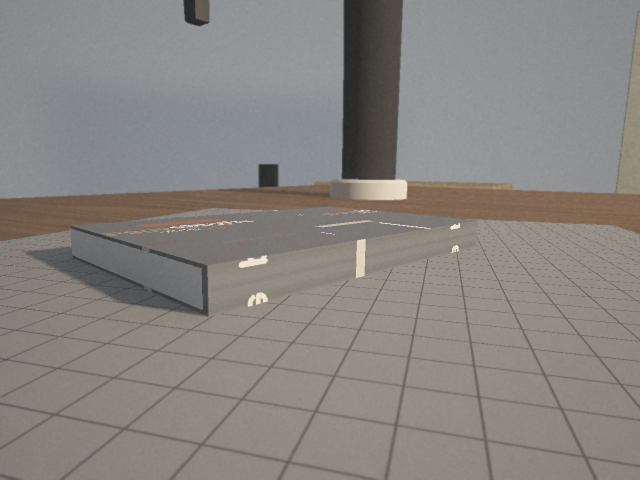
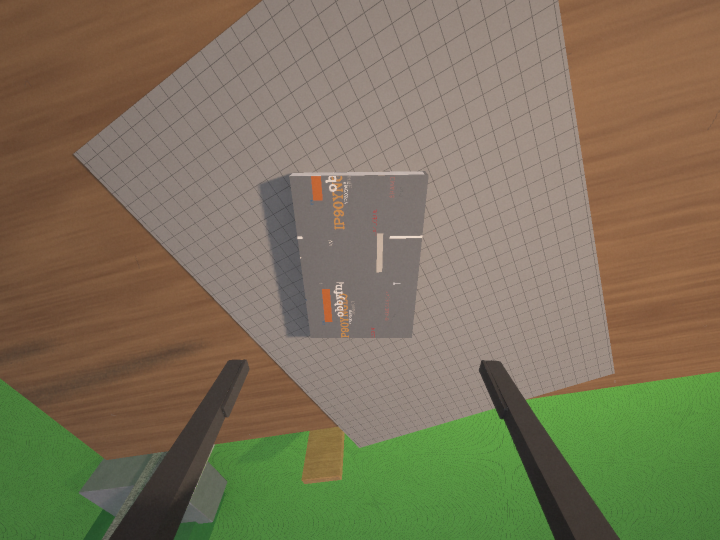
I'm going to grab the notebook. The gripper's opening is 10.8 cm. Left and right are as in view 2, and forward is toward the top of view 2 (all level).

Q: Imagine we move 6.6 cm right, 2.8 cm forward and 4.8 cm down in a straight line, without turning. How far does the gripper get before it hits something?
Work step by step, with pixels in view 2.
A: Path of the gripper's tip: [363, 364] to [481, 263]
Height above the table: 9.0 cm to 4.2 cm
Nothing is in the way.
Answer: All the way
